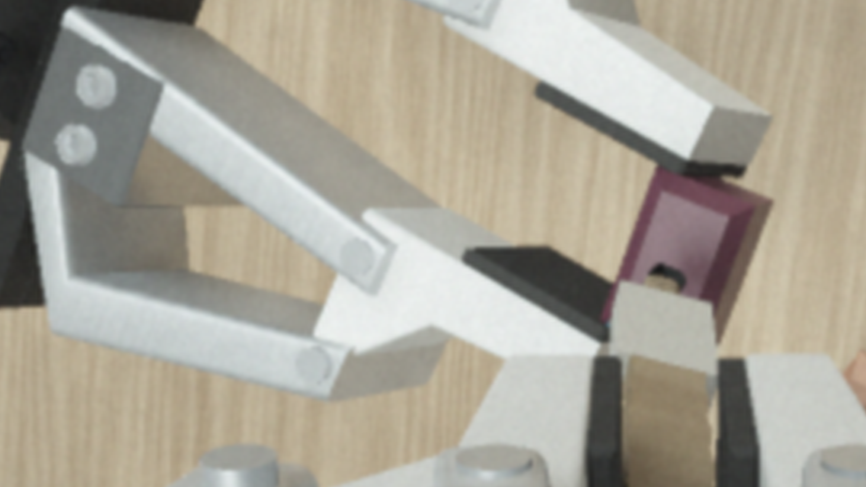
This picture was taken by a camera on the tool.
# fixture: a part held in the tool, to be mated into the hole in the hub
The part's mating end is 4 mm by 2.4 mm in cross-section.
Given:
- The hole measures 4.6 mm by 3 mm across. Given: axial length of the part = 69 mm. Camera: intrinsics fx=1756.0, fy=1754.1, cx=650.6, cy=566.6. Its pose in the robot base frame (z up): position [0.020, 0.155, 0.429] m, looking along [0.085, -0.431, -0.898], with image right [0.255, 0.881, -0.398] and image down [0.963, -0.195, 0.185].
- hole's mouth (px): (667, 278)
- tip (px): (660, 287)
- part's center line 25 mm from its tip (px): (662, 355)
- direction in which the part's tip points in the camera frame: [0.00, -0.41, 0.91]
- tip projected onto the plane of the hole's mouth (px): (681, 279)
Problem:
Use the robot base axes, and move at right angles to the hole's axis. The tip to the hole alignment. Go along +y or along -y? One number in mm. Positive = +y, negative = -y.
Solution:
-2
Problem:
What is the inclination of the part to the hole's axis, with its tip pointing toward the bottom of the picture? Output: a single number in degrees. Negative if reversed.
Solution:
-9.5
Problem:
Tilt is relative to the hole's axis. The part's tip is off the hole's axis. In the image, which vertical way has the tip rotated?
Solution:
Up
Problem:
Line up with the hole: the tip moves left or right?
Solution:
left
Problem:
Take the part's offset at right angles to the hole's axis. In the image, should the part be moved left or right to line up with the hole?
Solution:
Left
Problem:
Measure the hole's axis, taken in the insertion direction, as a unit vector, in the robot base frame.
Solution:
[-0.10, -0.16, -0.98]
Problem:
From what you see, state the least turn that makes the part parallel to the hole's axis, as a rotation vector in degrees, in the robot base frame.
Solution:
[10, -13, 1]
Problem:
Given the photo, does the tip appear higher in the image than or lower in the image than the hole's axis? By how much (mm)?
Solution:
0 mm
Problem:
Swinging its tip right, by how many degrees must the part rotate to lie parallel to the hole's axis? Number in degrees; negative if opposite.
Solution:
12.9
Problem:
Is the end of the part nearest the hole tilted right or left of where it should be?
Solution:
left
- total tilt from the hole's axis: 16.1°
